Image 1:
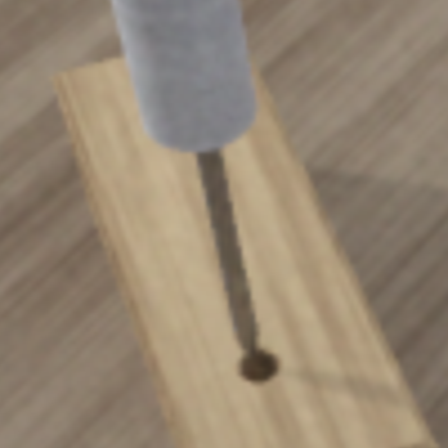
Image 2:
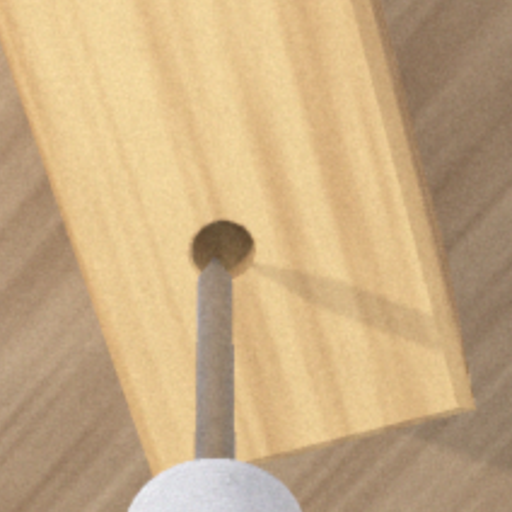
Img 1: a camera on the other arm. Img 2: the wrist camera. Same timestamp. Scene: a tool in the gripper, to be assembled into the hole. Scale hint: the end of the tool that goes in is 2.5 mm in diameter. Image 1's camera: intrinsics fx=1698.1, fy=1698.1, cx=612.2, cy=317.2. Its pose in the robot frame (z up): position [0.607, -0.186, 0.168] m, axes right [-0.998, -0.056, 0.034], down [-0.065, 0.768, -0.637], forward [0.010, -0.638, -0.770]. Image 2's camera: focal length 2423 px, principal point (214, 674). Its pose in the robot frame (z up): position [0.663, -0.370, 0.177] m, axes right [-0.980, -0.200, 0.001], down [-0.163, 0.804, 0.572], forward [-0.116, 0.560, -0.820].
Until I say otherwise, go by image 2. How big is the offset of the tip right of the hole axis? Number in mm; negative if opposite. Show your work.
Tip at (214, 260), hole at (223, 252)
Gap along the axis ≈ 1.3 mm
Pushed straight in, it lands at (214, 251)
Its miss has a component of 8.6 px left
Scale that way ≈ 14.26 px/mm
Offset = 8.6 / 14.26 = 0.6 mm
So: -0.6
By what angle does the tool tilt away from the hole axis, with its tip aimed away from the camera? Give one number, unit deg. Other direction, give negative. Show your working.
Tip at (214, 260)
30 mm back along its center line: (214, 479)
If it were straight, that would be at (215, 479)
The difference has a component of 0.1 px farther from the camera
At about 14.62 px/mm, that's 0.1 / 14.62 = 0.0 mm
Its tail end leans asin(0.0 / 30) = 0° that way
So: 0
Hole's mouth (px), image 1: (259, 364)
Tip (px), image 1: (251, 357)
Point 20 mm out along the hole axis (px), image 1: (233, 242)
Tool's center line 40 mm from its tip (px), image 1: (193, 84)
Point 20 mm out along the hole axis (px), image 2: (224, 388)
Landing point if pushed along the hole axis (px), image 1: (253, 365)
